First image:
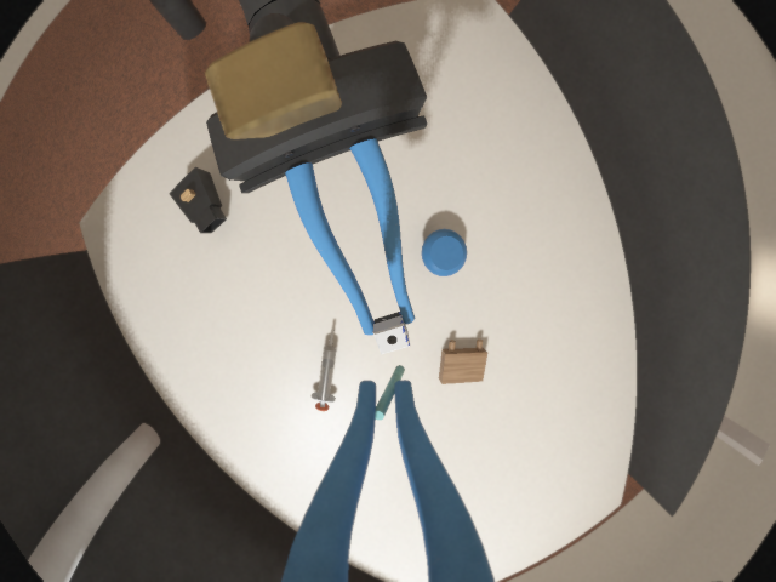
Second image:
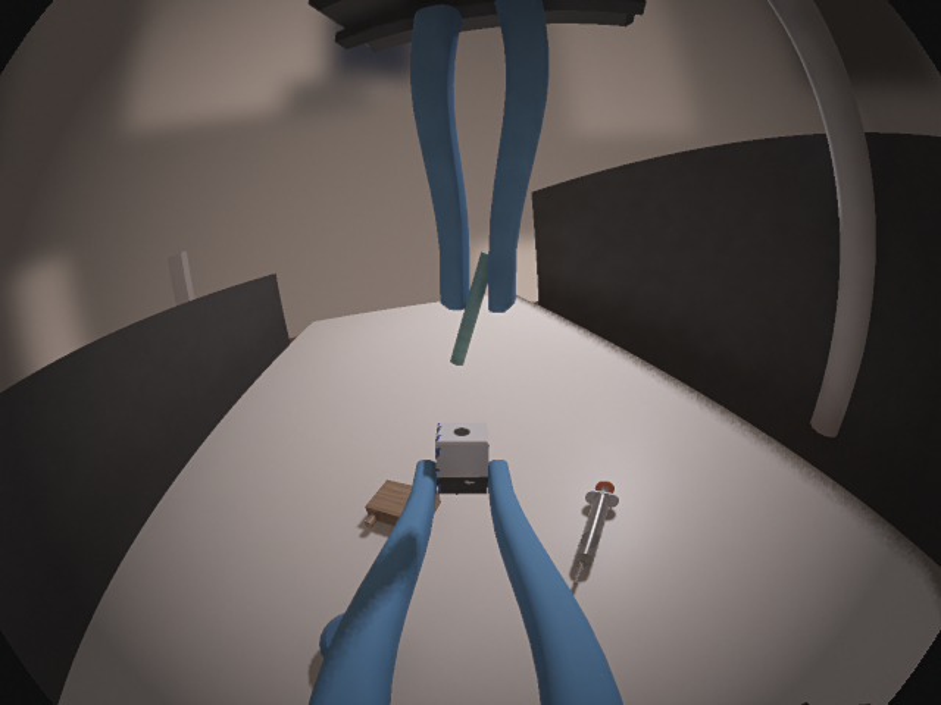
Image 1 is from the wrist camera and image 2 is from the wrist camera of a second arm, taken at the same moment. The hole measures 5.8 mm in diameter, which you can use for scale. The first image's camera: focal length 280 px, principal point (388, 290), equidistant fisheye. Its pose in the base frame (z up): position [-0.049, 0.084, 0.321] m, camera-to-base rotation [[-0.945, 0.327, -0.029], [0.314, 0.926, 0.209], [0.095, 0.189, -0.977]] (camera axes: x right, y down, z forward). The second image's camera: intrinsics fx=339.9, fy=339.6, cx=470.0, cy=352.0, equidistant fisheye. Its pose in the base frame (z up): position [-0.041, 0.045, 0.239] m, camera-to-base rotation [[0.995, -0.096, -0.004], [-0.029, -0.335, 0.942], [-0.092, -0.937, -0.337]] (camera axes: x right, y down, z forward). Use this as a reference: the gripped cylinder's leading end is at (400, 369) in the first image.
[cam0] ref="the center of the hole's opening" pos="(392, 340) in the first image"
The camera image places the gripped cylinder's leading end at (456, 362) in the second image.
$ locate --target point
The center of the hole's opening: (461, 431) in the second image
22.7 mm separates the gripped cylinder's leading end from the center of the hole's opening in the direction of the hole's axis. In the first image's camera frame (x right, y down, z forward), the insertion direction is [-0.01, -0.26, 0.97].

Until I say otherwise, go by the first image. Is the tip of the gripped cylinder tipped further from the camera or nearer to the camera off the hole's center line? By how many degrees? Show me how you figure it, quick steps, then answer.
Tip at (400, 369)
30 mm back along its center line: (383, 405)
If it were straight, that would be at (404, 407)
The difference has a component of 2.0 px nearer to the camera
At about 1.91 px/mm, that's 2.0 / 1.91 = 1.0 mm
Its back end leans asin(1.0 / 30) = 2° that way, so its tip points further from the camera
Answer: 2 degrees further

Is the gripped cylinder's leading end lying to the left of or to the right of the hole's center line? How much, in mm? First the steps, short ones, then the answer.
Tip at (400, 369), hole at (392, 340)
Gap along the axis ≈ 22.7 mm
Pushed straight in, it lands at (398, 348)
Its miss has a component of 5.2 px to the right
Scale that way ≈ 1.8 px/mm
Offset = 5.2 / 1.8 = 2.9 mm
Answer: 2.9 mm right

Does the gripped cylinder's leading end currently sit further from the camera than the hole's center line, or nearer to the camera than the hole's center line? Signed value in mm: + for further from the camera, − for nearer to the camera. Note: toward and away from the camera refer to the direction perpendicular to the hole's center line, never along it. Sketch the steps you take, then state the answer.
The first image: tip at (400, 369), hole at (392, 340)
The second image: tip at (456, 362), hole at (461, 431)
Let g be the gap along the axis, d the offset away from the first image's camera, and s the offset to the right in the first image
s ≈ 2.9 mm
In the first image it looks 14.7 mm out along the axis: 0.43 g + 0.9 d - 0.02 s = 14.7
In the second image it looks 22.7 mm out along the axis: 0.86 g + 0.49 d + 0.12 s = 22.7
Solving: g = 22.9 mm, d = 5.5 mm
Answer: 5.5

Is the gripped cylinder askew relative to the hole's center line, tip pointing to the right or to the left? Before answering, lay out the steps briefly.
Tip at (400, 369)
30 mm back along its center line: (383, 405)
If it were straight, that would be at (404, 407)
The difference has a component of 20.8 px to the left
At about 2.53 px/mm, that's 20.8 / 2.53 = 8.2 mm
Its back end leans asin(8.2 / 30) = 16° that way, so its tip points to the right
Answer: right
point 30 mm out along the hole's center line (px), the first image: (393, 367)
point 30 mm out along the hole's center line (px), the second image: (461, 346)
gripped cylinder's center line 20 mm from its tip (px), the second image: (473, 305)
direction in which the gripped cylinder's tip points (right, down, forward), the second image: [-0.27, 0.89, 0.37]
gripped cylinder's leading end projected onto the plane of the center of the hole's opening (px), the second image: (457, 423)
